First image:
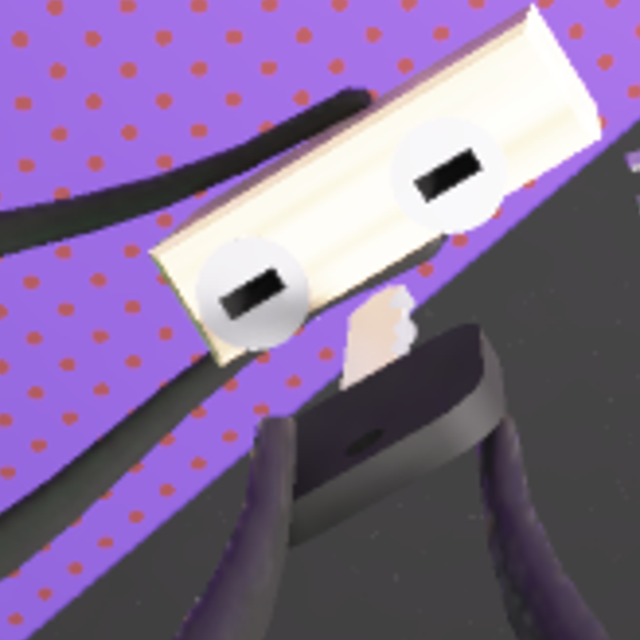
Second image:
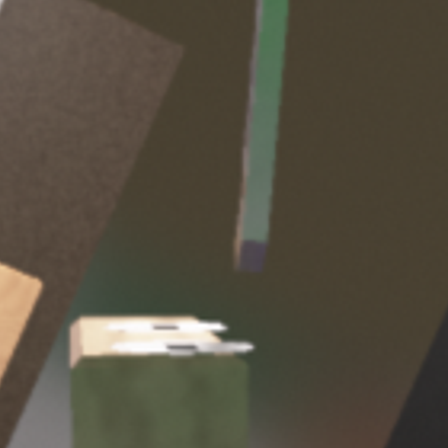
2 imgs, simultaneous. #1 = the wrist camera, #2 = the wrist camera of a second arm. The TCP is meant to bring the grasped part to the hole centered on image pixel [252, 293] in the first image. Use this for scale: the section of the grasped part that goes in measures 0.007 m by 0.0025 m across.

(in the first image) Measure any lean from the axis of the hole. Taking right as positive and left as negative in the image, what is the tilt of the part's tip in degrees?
-4°
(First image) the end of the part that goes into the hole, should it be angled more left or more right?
right
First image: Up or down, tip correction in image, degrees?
Down 4°
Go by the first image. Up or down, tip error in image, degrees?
Up 4°
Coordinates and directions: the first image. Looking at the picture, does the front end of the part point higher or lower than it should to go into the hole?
higher
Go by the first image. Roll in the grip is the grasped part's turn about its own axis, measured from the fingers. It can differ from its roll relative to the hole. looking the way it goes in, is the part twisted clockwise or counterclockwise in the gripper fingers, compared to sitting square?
counterclockwise
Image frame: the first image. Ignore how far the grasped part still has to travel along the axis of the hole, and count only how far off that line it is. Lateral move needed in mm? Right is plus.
-15.5 mm
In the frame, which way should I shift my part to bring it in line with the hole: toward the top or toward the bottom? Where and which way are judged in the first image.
bottom
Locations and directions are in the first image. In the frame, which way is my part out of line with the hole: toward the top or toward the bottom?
top
